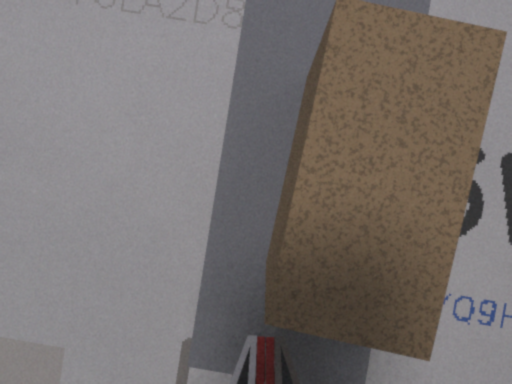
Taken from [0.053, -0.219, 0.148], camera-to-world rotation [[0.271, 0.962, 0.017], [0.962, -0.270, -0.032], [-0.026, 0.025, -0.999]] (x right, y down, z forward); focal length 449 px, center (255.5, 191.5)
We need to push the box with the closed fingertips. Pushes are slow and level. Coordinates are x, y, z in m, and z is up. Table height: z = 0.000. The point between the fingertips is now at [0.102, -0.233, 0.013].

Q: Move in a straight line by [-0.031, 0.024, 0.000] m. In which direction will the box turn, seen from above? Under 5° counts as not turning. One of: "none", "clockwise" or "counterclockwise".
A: none
